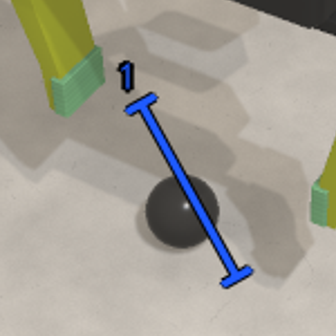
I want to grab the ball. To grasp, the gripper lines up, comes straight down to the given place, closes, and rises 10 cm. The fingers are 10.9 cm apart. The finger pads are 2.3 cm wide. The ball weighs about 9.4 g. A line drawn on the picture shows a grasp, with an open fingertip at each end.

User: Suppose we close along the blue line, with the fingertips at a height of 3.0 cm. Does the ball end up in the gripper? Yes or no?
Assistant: No
